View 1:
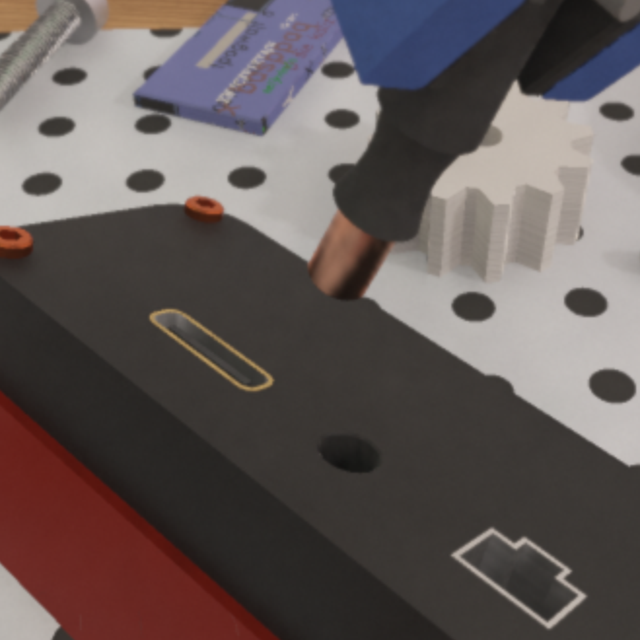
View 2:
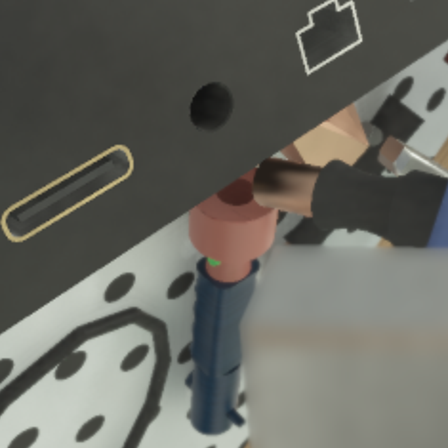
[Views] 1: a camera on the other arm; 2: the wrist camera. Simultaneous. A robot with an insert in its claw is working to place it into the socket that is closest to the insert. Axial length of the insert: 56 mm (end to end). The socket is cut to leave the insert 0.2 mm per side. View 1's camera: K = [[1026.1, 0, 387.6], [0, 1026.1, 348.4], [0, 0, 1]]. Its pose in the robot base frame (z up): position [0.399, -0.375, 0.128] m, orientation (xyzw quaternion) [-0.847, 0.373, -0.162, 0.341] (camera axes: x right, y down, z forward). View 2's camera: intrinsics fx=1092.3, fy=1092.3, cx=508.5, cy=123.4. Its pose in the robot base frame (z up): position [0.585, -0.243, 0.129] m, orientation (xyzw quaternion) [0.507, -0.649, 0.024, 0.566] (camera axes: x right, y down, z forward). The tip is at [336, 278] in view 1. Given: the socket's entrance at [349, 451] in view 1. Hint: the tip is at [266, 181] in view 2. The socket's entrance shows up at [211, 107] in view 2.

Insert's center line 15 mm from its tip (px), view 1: [393, 179]
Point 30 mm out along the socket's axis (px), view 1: [418, 231]
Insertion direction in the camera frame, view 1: [-0.26, 0.84, 0.47]
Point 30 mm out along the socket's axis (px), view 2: [337, 158]
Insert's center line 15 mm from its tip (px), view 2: [356, 200]
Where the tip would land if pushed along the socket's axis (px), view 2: [181, 142]
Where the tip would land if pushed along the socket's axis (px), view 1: [295, 428]
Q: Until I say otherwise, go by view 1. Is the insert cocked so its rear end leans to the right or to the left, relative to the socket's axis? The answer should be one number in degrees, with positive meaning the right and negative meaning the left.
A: 12
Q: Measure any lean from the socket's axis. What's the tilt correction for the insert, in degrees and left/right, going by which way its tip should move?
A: 12° right
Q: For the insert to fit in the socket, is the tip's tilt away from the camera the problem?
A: Yes
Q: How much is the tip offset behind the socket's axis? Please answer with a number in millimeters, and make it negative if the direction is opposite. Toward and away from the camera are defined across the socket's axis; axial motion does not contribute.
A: 1.6
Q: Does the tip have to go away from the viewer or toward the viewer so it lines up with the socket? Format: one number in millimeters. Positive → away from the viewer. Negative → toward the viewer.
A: -1.6
